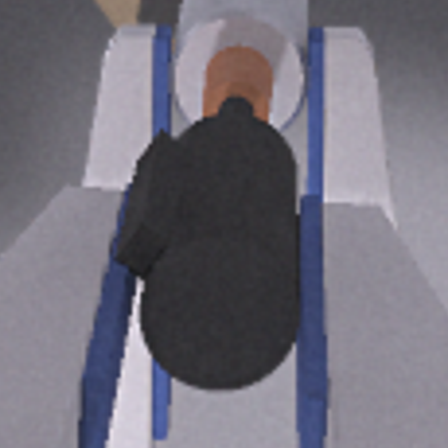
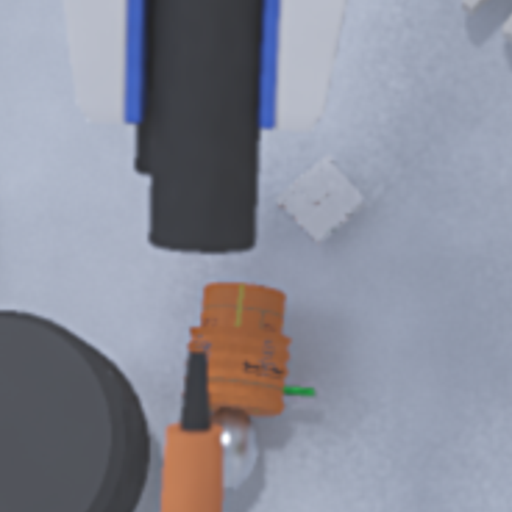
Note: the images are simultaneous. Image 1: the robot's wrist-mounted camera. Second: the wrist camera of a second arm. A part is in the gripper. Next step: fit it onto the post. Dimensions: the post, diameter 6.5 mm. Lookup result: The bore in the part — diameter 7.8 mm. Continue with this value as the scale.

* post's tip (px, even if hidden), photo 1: (234, 138)
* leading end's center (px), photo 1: (231, 176)
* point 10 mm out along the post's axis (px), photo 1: (231, 172)
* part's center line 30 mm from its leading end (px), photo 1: (220, 303)
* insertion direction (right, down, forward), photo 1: [0.01, -0.16, 0.99]
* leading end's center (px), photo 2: (202, 246)
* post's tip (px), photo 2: (197, 353)
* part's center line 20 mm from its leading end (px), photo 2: (209, 42)
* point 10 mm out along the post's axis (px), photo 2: (201, 255)
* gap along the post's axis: 11 mm
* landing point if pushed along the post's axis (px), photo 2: (198, 353)
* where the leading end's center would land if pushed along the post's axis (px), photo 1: (234, 138)
